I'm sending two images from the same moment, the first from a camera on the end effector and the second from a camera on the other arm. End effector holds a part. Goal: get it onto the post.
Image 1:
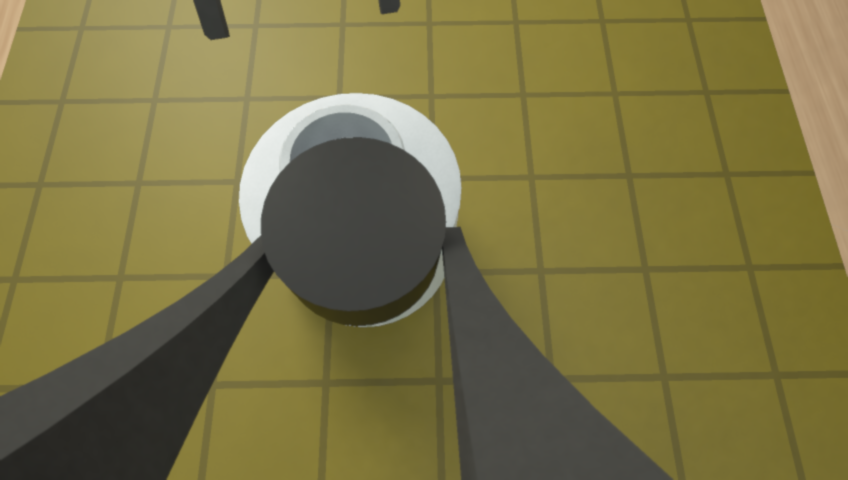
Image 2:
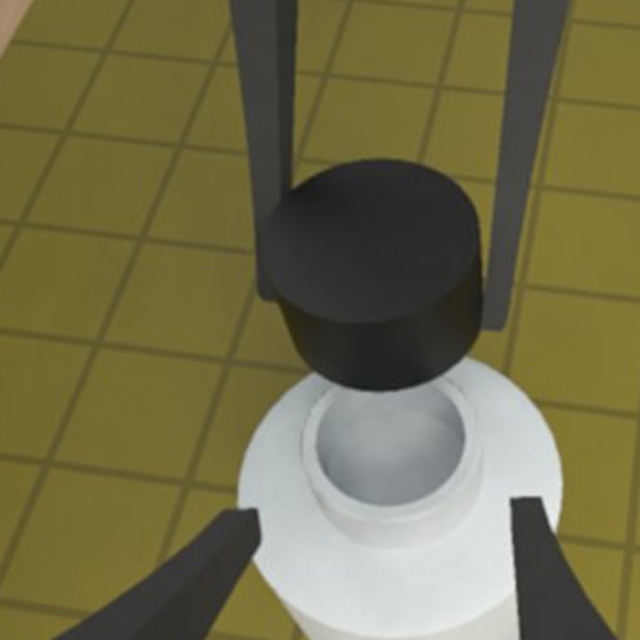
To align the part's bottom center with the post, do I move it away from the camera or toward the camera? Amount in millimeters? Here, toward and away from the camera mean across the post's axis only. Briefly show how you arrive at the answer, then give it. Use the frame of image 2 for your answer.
Image 2: bottom at (387, 312), post at (390, 438)
Image 1: bottom at (361, 247), post at (341, 156)
Let g be the gap along the axis, d the offset away from image 2's camera, and s the offset to the right in image 2
s ≈ 5.2 mm
In image 2 it looks 31.0 mm out along the axis: 0.5 g + 0.87 d - 0.02 s = 31.0
In image 1 it looks -28.6 mm out along the axis: 0.51 g - 0.86 d - 0.07 s = -28.6
Solving: g = 2.5 mm, d = 34.3 mm
Final answer: toward, 34.3 mm
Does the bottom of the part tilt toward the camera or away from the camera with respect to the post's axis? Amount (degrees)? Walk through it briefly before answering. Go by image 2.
Bottom at (387, 312)
20 mm back along its center line: (374, 254)
If it were straight, that would be at (377, 257)
The difference has a component of 3.4 px away from the camera
At about 3.43 px/mm, that's 3.4 / 3.43 = 1.0 mm
Its top leans asin(1.0 / 20) = 3° that way, so its bottom points toward the camera
Final answer: toward, 3°
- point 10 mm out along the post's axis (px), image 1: (337, 141)
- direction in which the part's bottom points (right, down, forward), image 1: [-0.04, 0.31, 0.95]
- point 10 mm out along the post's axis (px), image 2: (385, 416)
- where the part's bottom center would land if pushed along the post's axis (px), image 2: (388, 318)
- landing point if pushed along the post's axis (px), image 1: (362, 250)
